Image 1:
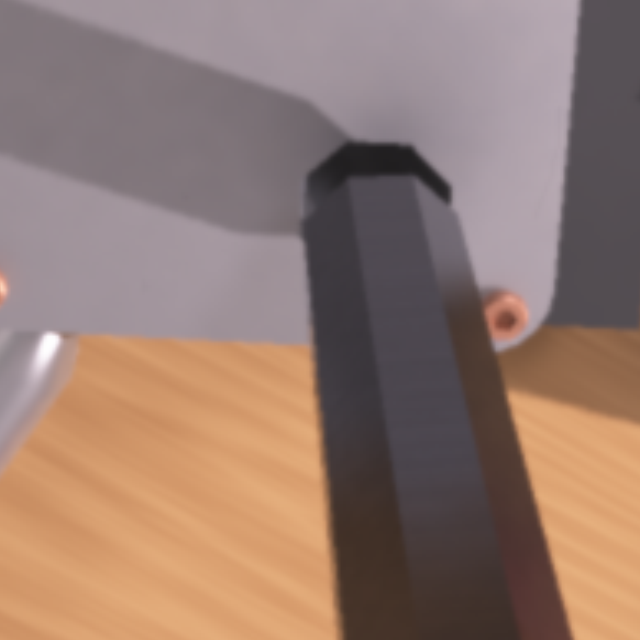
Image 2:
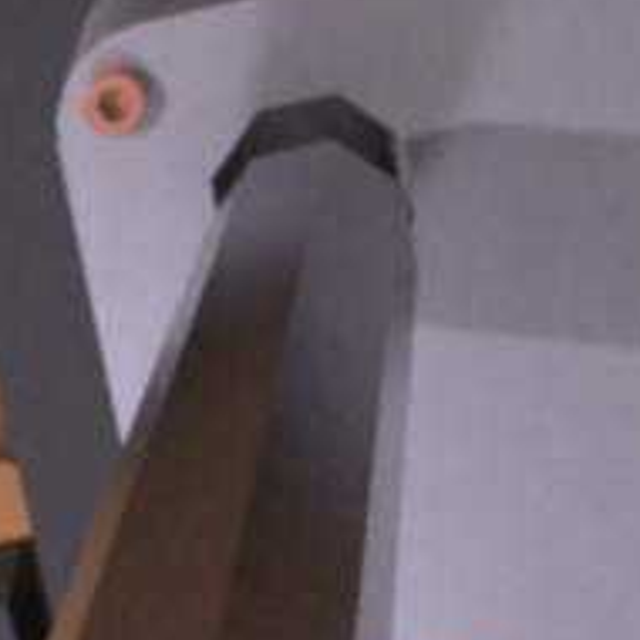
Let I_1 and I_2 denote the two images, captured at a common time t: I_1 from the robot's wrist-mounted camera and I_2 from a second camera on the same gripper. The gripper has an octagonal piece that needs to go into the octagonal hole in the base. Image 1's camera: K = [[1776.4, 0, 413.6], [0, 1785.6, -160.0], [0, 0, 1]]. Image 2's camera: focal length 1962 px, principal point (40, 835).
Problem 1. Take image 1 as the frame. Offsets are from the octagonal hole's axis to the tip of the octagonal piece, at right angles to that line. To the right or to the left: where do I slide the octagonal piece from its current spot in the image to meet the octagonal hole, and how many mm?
To the left, 1 mm
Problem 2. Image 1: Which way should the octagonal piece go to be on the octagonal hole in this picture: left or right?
left
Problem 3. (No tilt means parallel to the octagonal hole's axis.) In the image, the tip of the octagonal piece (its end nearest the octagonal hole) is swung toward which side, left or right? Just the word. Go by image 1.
left
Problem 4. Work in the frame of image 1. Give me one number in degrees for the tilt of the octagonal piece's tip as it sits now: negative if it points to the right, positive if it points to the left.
+6°
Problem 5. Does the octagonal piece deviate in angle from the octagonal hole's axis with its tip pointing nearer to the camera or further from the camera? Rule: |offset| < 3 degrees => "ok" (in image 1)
ok
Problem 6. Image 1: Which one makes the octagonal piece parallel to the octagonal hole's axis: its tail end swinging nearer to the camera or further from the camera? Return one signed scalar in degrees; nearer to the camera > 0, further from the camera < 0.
0
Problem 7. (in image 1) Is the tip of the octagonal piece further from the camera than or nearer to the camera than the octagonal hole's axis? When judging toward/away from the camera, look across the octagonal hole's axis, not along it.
nearer
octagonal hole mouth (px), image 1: (375, 211)
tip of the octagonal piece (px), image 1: (380, 247)
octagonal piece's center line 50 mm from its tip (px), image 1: (438, 568)
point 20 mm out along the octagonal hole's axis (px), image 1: (371, 307)
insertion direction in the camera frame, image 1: [0.00, -0.28, 0.96]
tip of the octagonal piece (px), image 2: (311, 249)
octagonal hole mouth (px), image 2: (312, 200)
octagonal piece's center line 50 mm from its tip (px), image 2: (257, 490)
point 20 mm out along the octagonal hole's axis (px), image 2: (323, 265)
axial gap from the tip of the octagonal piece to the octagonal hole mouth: 10 mm
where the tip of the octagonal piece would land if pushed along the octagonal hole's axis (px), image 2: (306, 217)
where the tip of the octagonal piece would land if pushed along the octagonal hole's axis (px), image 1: (382, 201)
